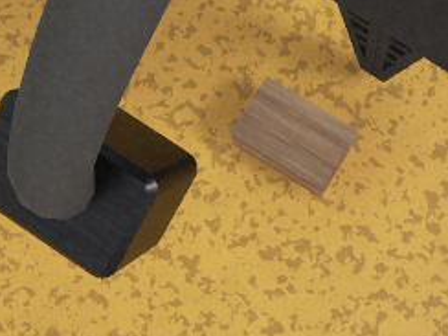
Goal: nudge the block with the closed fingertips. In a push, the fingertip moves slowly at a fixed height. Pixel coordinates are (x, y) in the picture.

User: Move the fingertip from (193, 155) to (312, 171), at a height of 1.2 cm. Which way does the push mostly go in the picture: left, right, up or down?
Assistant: right

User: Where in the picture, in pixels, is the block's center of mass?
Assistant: (294, 137)

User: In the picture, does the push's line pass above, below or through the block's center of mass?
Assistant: Below it

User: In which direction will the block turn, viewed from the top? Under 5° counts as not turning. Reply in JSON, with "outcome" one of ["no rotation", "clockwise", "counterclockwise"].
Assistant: {"outcome": "counterclockwise"}
